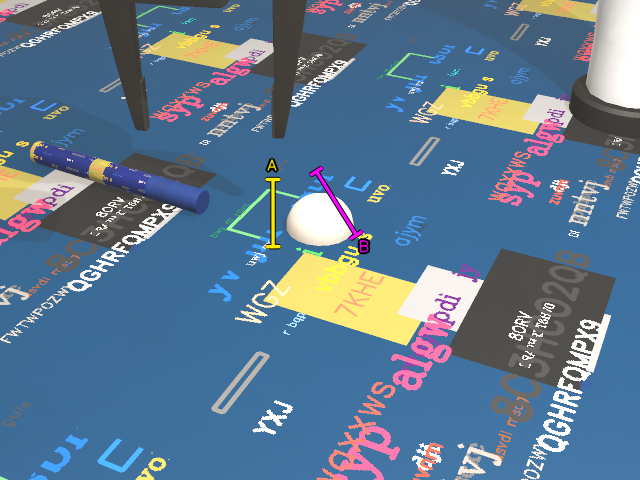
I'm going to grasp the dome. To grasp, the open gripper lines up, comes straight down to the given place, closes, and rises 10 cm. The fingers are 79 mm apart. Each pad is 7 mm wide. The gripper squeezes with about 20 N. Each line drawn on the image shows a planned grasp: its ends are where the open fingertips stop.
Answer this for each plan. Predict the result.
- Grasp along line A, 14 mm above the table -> The fingers miss it, and close on air.
